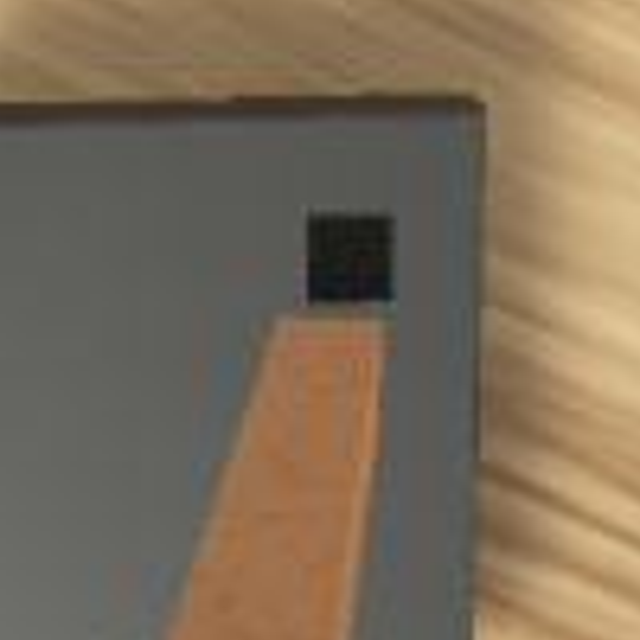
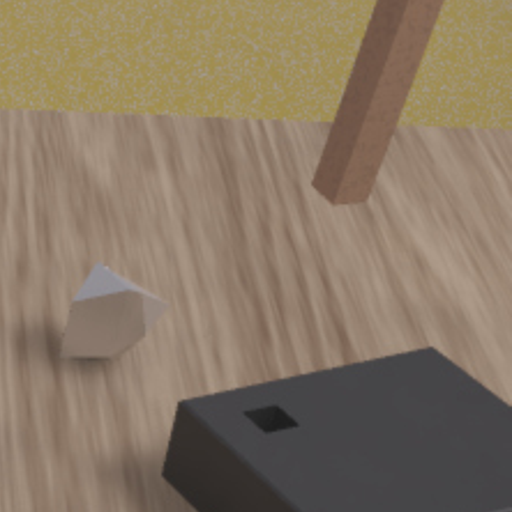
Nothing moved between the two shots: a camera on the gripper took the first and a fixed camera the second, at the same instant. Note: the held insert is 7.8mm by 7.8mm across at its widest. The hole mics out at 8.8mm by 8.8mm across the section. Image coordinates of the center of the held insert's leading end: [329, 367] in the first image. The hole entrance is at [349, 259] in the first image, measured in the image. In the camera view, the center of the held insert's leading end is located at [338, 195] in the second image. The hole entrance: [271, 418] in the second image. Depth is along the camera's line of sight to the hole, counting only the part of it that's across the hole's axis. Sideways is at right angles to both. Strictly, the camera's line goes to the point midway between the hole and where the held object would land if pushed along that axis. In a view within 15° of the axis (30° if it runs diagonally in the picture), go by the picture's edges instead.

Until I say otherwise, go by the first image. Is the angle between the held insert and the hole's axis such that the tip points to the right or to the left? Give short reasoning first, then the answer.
Tip at [329, 367]
50 mm back along its center line: [270, 621]
If it were straight, that would be at [331, 576]
The difference has a component of 59.9 px to the left
At about 18.72 px/mm, that's 59.9 / 18.72 = 3.2 mm
Its tail end leans asin(3.2 / 50) = 4° that way, so its tip points to the right
=> Right

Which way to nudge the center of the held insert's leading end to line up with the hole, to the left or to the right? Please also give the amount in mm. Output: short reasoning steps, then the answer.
Tip at [329, 367], hole at [349, 259]
Gap along the axis ≈ 51.6 mm
Pushed straight in, it lands at [328, 254]
Its miss has a component of 21.6 px to the left
Scale that way ≈ 9.79 px/mm
Offset = 21.6 / 9.79 = 2.2 mm
=> 2.2 mm right

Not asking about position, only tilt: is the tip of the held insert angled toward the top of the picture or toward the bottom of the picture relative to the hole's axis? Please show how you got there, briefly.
Tip at [329, 367]
50 mm back along its center line: [270, 621]
If it were straight, that would be at [331, 576]
The difference has a component of 46.8 px toward the bottom of the picture
At about 17.68 px/mm, that's 46.8 / 17.68 = 2.6 mm
Its tail end leans asin(2.6 / 50) = 3° that way, so its tip points toward the top of the picture
=> Up
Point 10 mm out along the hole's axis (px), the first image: [351, 276]
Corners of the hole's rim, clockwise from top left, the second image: [241, 412], [276, 404], [300, 425], [265, 433]
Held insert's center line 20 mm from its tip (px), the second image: [375, 95]
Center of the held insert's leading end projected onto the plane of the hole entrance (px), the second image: [275, 424]

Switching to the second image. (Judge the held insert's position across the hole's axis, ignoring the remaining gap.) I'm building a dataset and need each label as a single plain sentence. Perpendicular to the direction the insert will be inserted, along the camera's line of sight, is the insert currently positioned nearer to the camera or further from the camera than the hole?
It is positioned nearer to the camera.

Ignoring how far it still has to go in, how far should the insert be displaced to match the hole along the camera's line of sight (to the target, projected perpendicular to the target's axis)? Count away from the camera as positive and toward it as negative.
+1.9 mm
